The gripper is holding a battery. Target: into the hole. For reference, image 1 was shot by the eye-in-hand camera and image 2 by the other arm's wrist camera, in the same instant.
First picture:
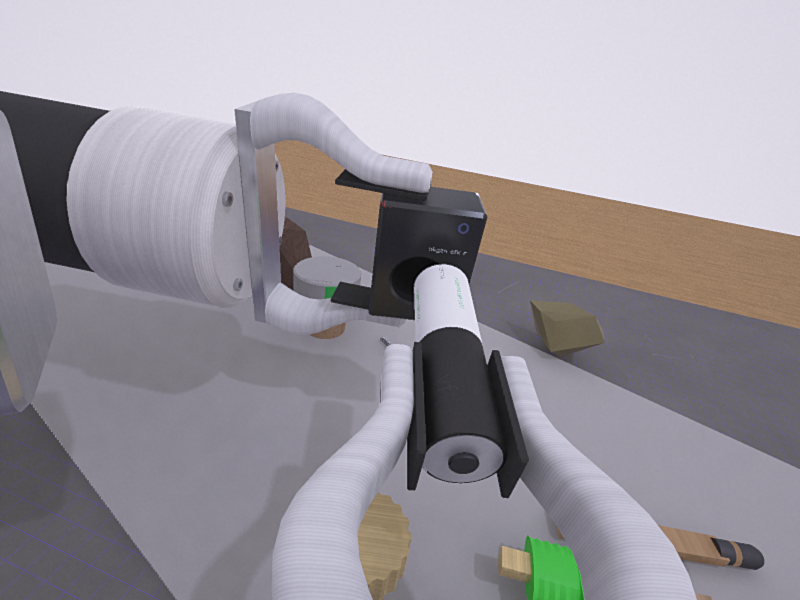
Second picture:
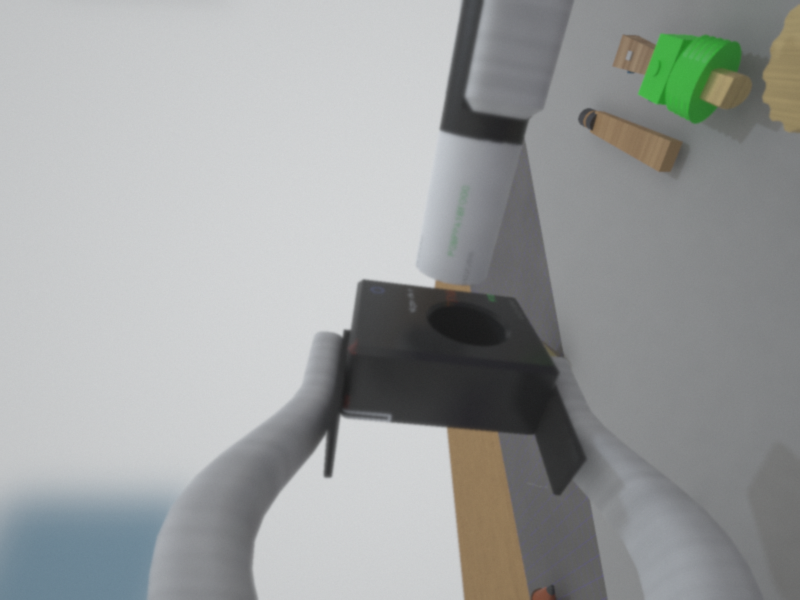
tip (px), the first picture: (441, 287)
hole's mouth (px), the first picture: (418, 282)
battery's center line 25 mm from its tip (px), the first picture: (447, 335)
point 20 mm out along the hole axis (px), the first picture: (419, 315)
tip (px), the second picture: (450, 270)
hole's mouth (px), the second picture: (468, 321)
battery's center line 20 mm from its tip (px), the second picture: (468, 191)
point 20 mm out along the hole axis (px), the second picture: (487, 248)
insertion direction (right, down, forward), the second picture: [-0.15, 0.88, 0.46]
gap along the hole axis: 10.6 mm
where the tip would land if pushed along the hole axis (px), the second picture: (442, 306)
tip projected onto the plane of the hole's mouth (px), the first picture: (439, 270)
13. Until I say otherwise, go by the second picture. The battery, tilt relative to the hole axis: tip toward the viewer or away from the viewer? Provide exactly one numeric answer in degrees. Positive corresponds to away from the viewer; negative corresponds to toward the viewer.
0
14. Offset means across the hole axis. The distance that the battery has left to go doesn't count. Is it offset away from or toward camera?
Away
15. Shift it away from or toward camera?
Toward
